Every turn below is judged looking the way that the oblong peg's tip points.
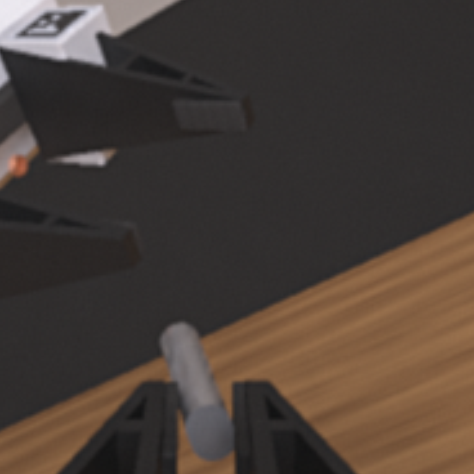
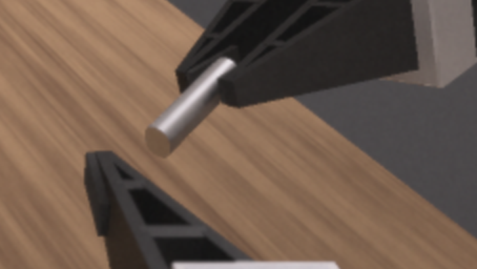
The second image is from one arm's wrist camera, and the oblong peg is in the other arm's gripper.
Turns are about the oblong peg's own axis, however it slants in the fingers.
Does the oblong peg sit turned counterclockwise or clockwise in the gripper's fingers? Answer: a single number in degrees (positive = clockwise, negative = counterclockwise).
-18.5
